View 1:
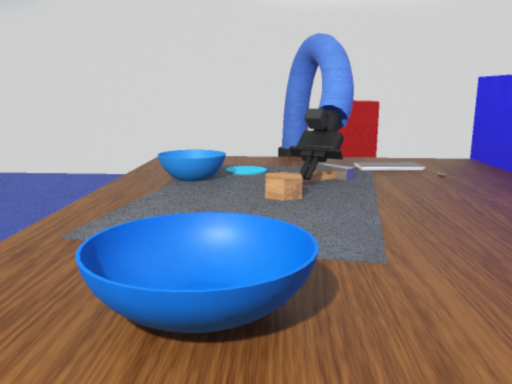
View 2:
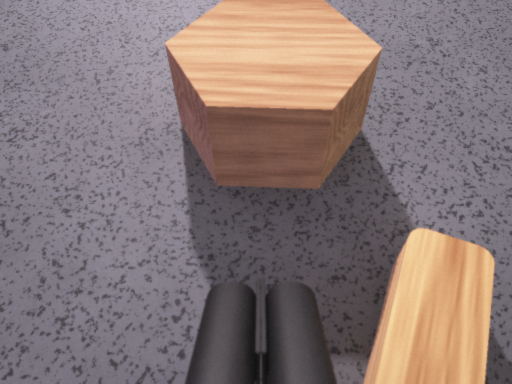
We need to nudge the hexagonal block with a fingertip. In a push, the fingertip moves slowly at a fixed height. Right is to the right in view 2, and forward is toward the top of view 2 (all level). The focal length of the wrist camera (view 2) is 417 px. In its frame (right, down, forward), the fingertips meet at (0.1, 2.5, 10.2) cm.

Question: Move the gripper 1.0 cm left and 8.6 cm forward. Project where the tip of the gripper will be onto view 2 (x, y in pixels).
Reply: (232, 79)

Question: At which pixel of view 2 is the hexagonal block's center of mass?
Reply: (271, 89)

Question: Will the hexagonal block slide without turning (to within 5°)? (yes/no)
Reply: no
